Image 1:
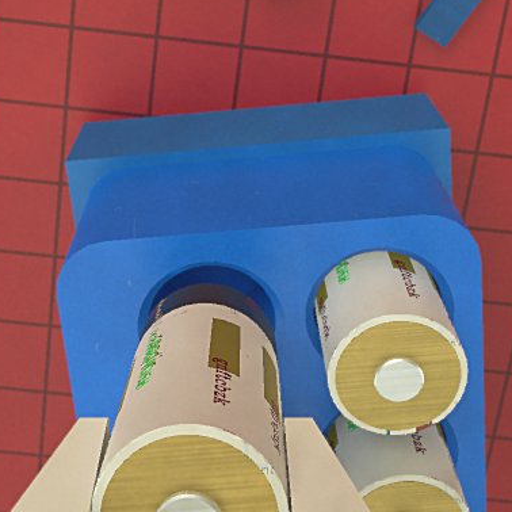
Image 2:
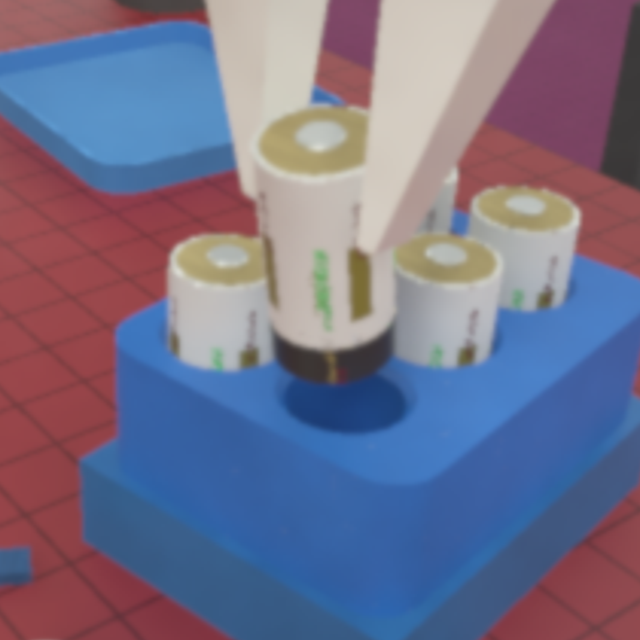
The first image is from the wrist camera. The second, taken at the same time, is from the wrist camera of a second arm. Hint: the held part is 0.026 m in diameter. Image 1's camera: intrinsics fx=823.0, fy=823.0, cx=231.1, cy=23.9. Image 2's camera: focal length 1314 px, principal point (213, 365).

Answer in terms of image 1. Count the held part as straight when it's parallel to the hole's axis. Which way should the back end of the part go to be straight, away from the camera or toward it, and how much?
Away from the camera, 11.1 degrees.

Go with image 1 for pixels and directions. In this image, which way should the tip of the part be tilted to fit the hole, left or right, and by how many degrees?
Left, 1.6 degrees

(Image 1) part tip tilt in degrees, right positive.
1.6

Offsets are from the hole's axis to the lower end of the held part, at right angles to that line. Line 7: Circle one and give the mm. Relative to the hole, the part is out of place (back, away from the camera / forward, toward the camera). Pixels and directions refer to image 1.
Forward, toward the camera, 5.7 mm

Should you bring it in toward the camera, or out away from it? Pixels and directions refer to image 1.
Out away from it
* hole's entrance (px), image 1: (211, 328)
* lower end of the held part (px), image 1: (208, 349)
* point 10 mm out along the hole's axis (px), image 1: (210, 358)
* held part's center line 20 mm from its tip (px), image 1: (202, 403)
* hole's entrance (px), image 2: (345, 392)
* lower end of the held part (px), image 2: (333, 344)
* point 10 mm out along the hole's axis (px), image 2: (349, 353)
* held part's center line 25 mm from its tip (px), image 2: (327, 248)
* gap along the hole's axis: 14.9 mm
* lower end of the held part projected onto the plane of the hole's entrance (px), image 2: (328, 402)
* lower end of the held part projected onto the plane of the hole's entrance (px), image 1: (210, 304)

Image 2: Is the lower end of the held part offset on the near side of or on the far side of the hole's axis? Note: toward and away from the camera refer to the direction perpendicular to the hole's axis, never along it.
near side

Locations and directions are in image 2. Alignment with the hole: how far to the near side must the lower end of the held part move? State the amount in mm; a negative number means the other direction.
-4.6

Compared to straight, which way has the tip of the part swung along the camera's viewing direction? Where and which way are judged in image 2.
Away from the camera

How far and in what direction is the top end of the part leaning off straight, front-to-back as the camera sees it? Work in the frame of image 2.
9.3° toward the camera
